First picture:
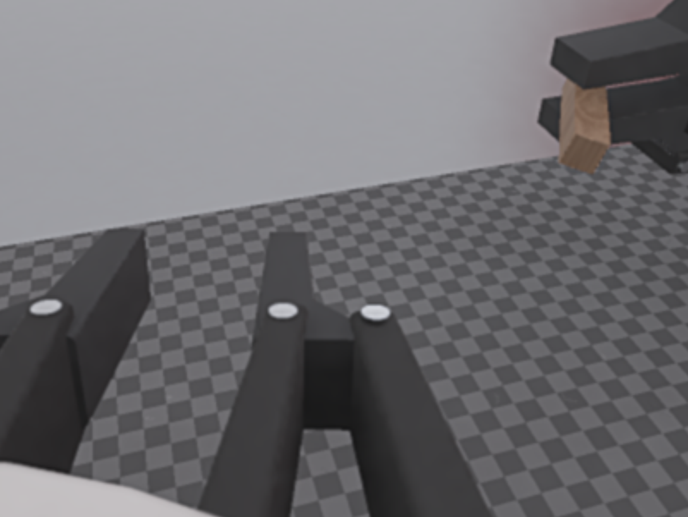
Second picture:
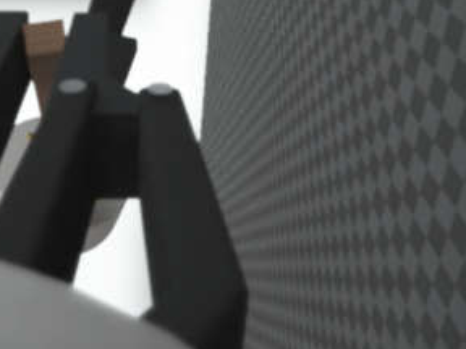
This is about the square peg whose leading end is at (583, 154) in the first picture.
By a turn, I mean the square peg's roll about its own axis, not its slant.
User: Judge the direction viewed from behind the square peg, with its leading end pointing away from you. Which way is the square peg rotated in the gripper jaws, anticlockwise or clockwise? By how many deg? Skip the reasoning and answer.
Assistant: anticlockwise, 13°

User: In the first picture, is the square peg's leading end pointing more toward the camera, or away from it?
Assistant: toward
